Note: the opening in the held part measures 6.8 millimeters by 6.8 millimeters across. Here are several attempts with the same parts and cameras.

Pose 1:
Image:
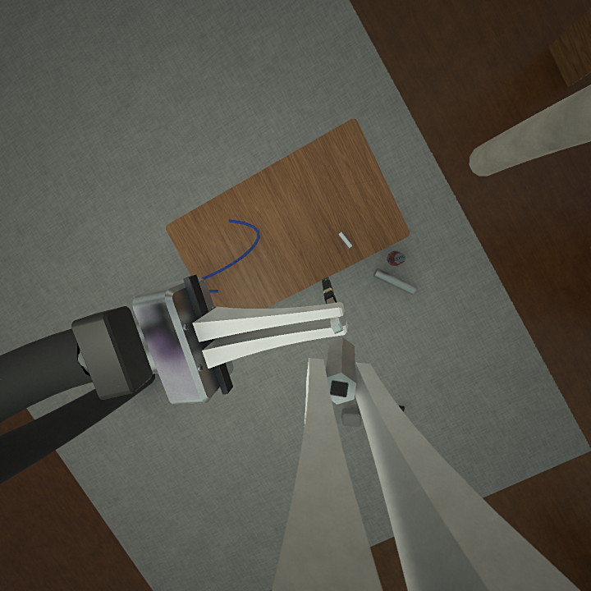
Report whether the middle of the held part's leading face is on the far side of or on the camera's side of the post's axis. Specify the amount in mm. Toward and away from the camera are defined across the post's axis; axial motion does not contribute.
camera's side, 1.1 mm
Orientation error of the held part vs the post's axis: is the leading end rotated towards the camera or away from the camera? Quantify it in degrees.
towards, 2°

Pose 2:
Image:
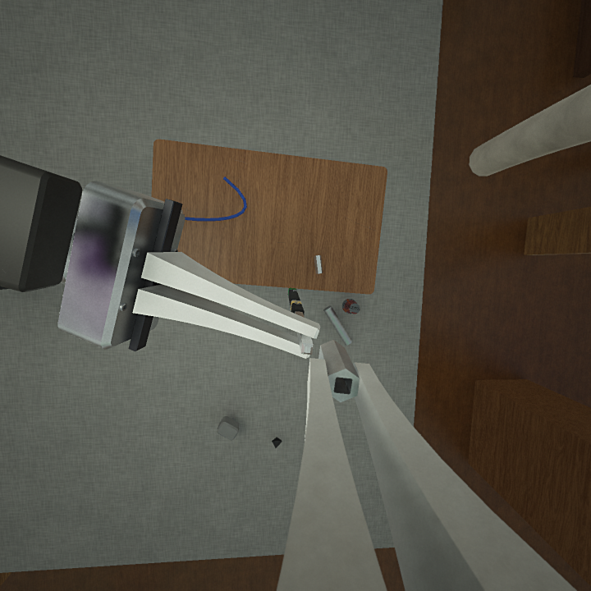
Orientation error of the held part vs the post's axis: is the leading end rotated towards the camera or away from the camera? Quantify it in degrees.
away, 1°

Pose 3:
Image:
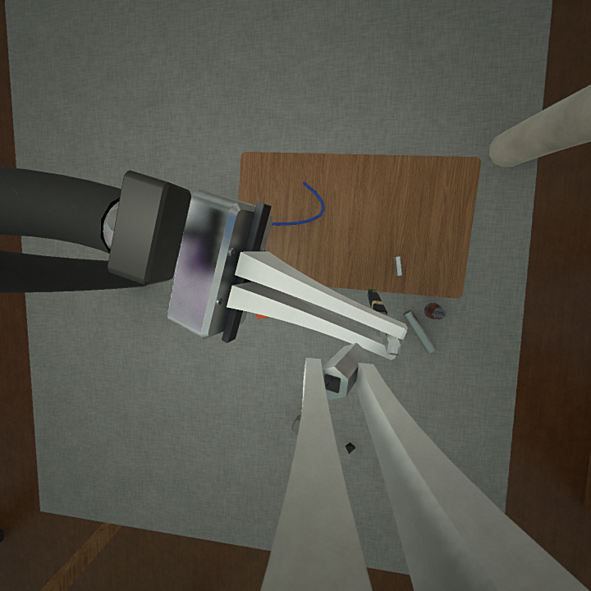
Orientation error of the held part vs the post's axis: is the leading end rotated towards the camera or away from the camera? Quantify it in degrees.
away, 5°

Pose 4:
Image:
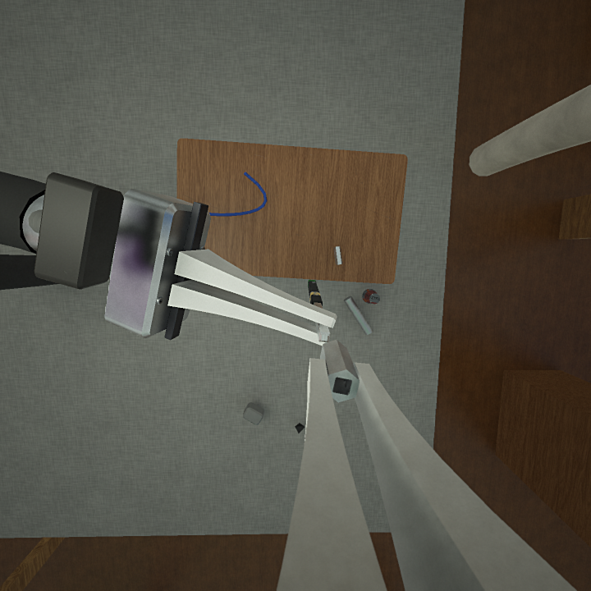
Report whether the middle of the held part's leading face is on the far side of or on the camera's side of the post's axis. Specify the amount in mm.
camera's side, 0.5 mm
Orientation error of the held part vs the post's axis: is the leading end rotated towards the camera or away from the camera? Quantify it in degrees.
away, 2°

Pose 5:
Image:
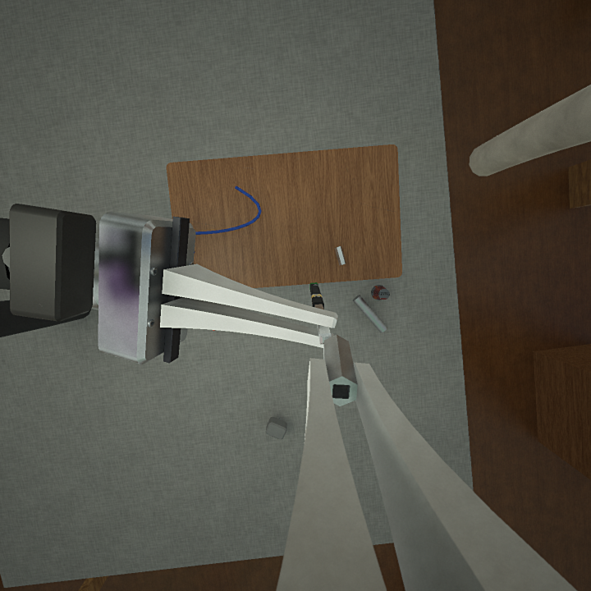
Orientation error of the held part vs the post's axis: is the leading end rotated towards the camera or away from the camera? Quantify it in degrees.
towards, 8°

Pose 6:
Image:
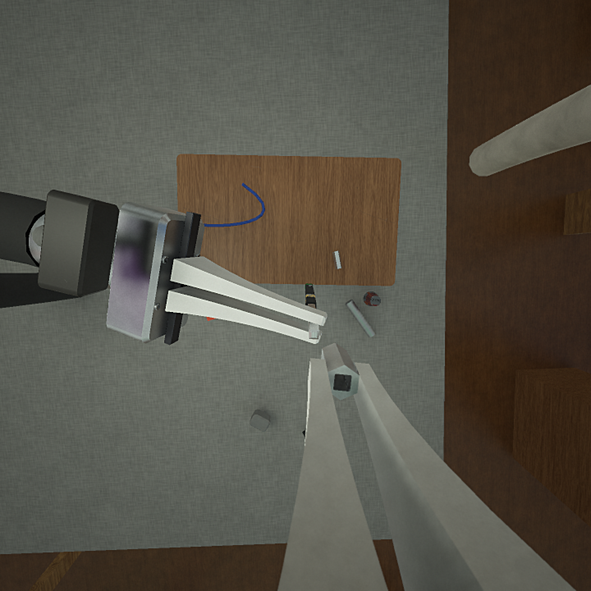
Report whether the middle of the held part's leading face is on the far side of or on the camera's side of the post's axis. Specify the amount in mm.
far side, 2.7 mm
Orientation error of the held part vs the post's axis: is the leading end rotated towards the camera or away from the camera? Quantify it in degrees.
away, 6°

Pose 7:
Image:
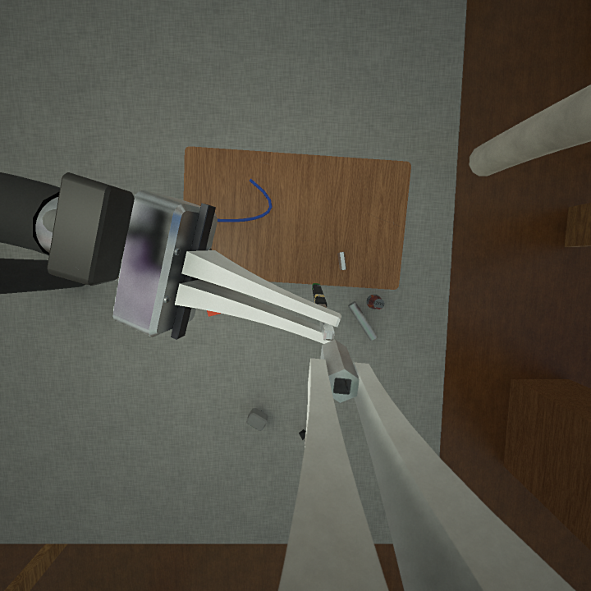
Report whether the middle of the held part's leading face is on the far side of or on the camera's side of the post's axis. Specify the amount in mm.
0.0 mm
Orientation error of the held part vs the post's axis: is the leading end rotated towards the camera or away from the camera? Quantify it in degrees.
0°

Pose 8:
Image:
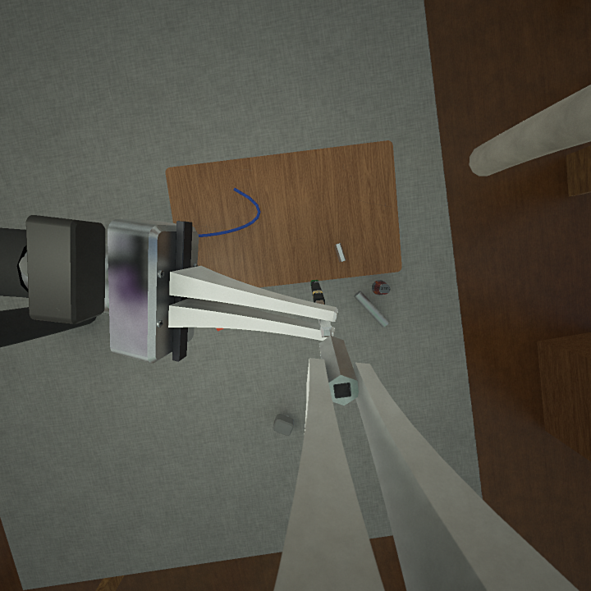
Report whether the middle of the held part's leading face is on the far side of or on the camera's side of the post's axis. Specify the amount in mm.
far side, 1.7 mm
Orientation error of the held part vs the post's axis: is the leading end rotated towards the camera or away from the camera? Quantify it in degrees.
towards, 7°
